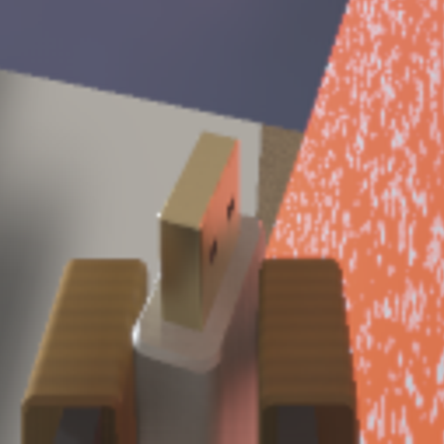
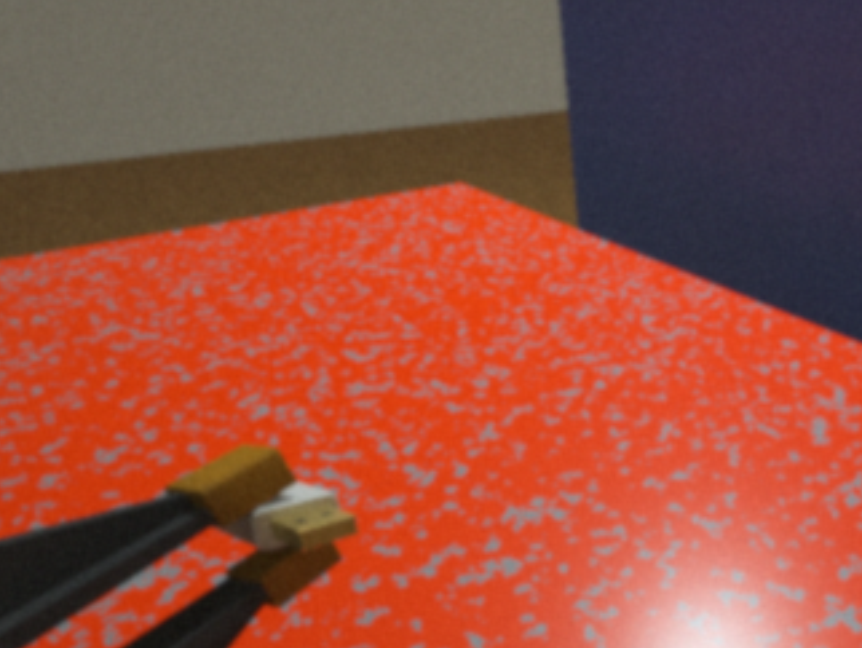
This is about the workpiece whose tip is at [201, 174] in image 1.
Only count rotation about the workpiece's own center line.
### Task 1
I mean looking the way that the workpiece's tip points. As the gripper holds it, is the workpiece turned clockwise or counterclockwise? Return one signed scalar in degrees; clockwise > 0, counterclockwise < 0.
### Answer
-17

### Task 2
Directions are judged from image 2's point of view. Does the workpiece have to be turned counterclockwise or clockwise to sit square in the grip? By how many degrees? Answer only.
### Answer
counterclockwise, 17°
